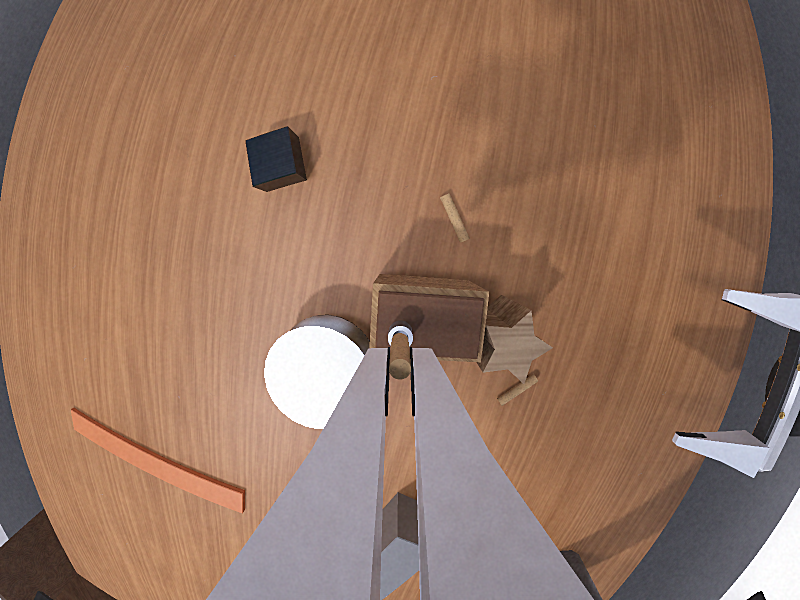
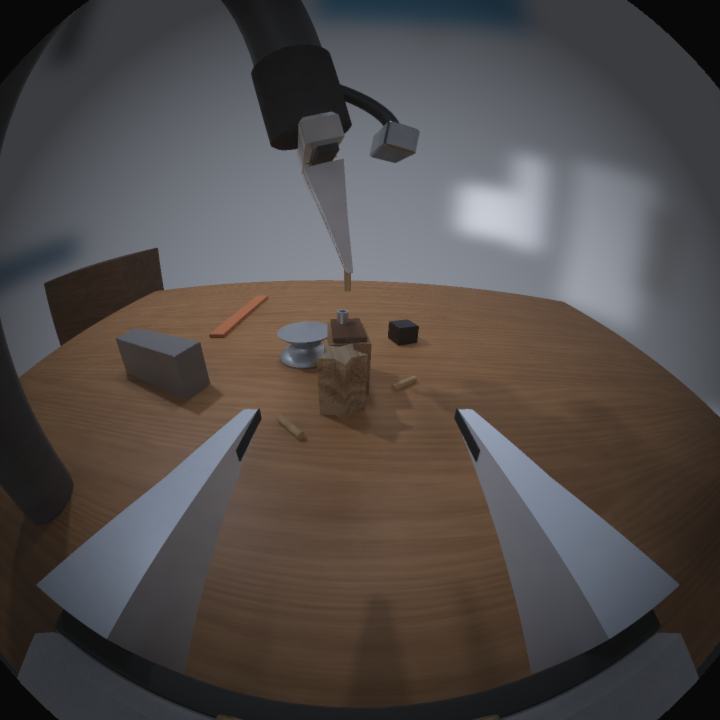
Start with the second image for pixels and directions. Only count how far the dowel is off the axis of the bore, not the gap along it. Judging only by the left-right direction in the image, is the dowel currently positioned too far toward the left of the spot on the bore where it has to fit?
No

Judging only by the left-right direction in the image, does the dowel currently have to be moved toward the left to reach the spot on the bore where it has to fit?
Yes

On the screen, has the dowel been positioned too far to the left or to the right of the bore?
It has been positioned too far to the right.

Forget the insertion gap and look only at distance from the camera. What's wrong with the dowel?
Too far from the camera.
